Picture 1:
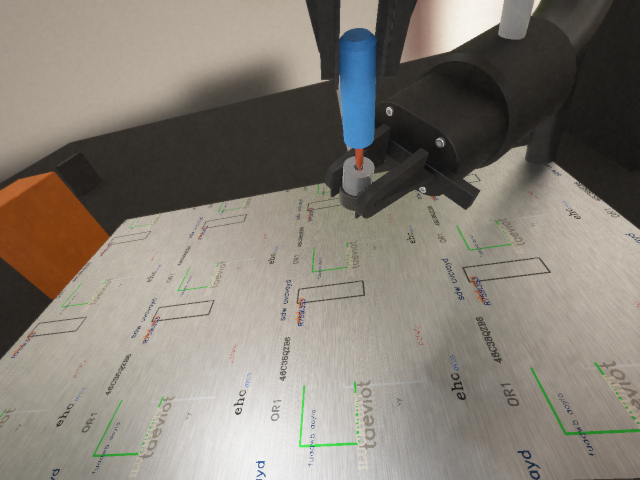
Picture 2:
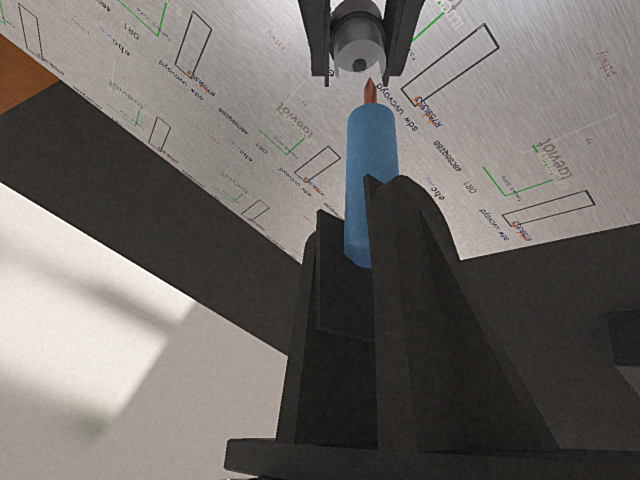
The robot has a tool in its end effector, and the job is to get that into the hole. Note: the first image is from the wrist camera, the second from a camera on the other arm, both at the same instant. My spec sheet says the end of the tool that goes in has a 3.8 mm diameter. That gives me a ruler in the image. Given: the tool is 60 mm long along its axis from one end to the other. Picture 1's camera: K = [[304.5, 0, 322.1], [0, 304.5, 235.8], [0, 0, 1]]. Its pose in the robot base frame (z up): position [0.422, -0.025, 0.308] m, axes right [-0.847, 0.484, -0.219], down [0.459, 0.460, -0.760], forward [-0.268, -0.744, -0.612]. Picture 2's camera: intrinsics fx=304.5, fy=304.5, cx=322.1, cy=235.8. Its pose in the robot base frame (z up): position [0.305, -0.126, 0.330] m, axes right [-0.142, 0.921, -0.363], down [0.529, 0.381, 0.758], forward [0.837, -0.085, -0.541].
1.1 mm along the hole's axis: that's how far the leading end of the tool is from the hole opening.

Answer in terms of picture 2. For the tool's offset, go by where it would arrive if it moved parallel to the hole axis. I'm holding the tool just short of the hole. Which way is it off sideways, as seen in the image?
Right.
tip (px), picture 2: (369, 77)
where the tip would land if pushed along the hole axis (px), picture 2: (369, 75)
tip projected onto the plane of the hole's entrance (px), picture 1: (359, 172)
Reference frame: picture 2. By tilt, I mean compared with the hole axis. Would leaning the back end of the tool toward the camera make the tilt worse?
No
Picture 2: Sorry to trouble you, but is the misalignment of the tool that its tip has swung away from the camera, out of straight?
No
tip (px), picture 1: (359, 170)
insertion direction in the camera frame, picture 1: [0.03, 0.54, 0.84]
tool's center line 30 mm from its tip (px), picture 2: (371, 152)
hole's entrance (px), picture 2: (360, 67)
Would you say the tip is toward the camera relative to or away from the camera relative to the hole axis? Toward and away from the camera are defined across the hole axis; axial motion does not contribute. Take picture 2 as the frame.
away
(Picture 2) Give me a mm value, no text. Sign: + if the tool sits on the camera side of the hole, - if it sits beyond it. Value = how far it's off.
-3.2
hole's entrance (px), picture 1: (358, 166)
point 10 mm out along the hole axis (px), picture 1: (360, 150)
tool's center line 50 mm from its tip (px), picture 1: (357, 65)
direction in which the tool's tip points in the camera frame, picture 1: [0.12, 0.53, 0.84]
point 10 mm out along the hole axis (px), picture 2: (362, 86)
